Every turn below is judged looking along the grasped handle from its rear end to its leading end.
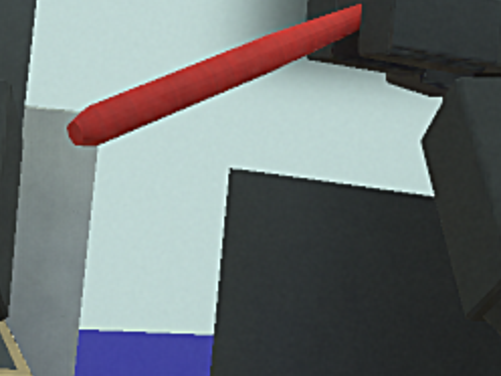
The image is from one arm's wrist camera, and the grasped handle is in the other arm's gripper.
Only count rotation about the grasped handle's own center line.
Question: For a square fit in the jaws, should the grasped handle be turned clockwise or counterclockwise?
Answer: counterclockwise
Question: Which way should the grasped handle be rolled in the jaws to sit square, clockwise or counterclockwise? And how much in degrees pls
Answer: counterclockwise, 16°
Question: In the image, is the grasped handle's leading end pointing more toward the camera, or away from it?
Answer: toward
